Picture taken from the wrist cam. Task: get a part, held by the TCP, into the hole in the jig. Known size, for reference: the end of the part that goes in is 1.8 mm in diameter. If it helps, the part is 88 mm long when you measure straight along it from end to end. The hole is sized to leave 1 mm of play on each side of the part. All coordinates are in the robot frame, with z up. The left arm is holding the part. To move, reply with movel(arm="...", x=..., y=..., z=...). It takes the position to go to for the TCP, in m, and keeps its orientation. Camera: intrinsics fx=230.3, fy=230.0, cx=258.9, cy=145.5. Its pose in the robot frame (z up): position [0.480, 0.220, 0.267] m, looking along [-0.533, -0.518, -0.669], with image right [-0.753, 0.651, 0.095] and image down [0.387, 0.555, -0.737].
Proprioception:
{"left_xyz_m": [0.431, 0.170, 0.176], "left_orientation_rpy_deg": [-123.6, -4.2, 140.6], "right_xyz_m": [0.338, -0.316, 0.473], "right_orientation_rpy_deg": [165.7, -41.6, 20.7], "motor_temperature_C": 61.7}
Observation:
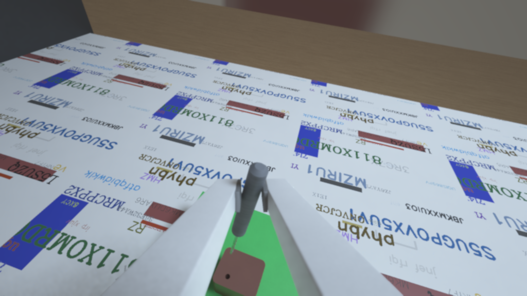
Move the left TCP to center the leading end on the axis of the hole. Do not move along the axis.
movel(arm="left", x=0.433, y=0.169, z=0.176)
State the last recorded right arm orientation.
[165.7, -41.6, 20.7]
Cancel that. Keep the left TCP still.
movel(arm="left", x=0.431, y=0.170, z=0.176)
